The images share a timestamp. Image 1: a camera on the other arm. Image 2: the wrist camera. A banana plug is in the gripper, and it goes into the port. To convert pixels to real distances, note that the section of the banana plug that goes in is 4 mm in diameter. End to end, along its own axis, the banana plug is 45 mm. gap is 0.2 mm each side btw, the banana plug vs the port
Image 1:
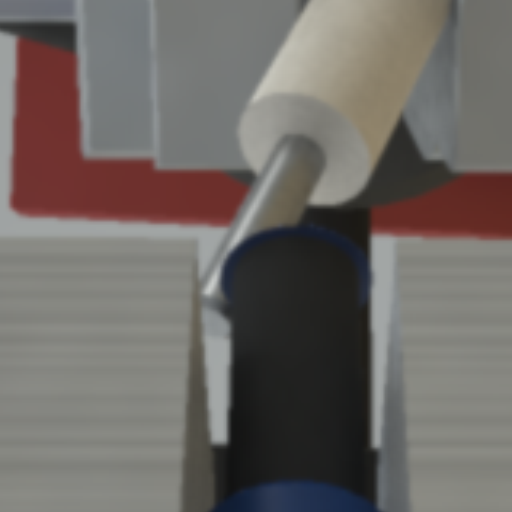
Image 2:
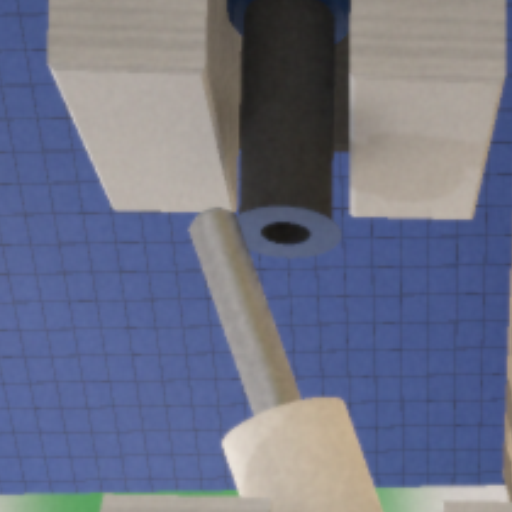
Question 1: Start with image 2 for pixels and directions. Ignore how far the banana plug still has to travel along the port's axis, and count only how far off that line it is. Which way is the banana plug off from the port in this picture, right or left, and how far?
Left, 6.2 mm
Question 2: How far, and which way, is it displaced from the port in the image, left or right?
6.2 mm left
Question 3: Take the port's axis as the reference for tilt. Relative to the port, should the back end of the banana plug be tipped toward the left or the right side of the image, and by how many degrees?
Toward the left side, 20 degrees
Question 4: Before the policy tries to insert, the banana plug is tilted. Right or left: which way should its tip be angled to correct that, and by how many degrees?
Right, 20 degrees
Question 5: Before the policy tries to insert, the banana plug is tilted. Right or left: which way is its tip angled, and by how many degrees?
Left, 20 degrees
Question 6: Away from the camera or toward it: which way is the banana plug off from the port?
toward
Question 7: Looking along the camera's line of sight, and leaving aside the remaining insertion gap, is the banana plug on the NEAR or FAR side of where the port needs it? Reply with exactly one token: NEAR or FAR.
NEAR
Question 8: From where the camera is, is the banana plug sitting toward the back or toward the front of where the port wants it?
front
